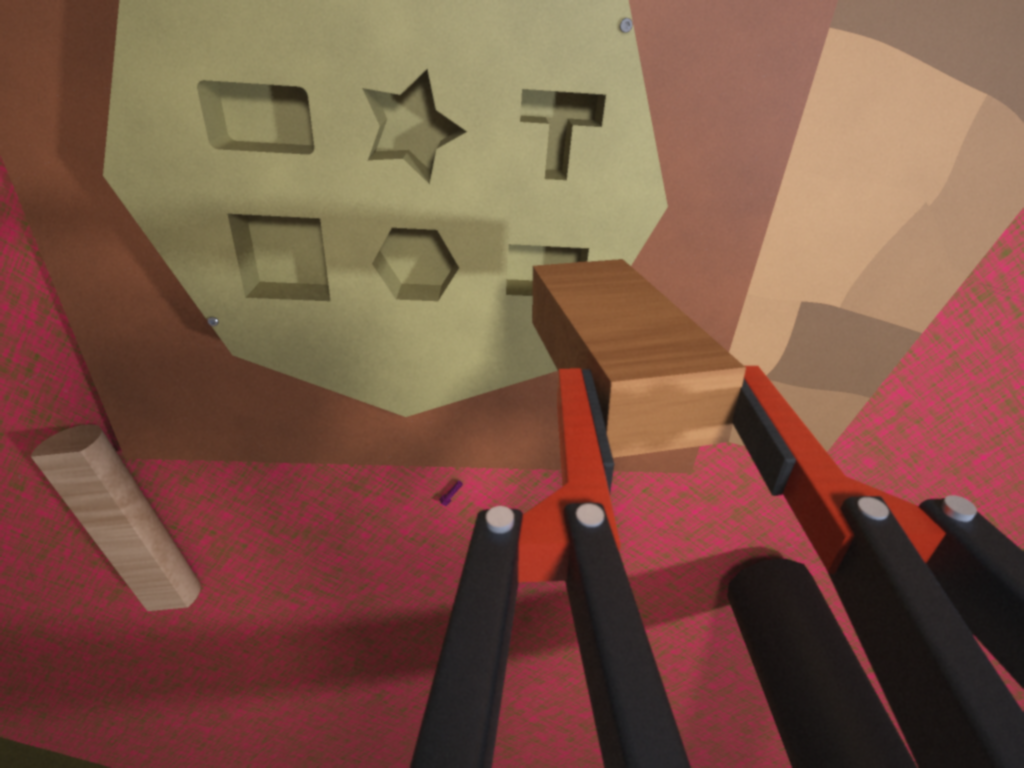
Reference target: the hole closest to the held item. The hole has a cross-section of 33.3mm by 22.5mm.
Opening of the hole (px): (546, 272)
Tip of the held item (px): (576, 291)
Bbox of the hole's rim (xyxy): [505, 244, 589, 298]
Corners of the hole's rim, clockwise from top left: (508, 244), (589, 248), (582, 298), (505, 295)
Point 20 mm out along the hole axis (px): (550, 291)
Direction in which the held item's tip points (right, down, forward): [-0.19, -0.50, 0.84]
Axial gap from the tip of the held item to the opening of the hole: 42.7 mm
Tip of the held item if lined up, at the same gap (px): (556, 316)
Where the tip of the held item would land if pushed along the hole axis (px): (563, 249)
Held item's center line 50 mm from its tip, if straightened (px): (599, 365)
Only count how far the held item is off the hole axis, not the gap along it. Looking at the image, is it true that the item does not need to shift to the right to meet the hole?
Yes
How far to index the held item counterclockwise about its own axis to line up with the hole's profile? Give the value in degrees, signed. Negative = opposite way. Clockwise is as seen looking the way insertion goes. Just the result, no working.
-4
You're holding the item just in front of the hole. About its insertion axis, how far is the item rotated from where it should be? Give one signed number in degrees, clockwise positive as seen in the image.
-4°
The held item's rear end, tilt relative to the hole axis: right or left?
Right
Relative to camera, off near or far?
Near
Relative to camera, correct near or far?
Far
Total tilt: 10 degrees
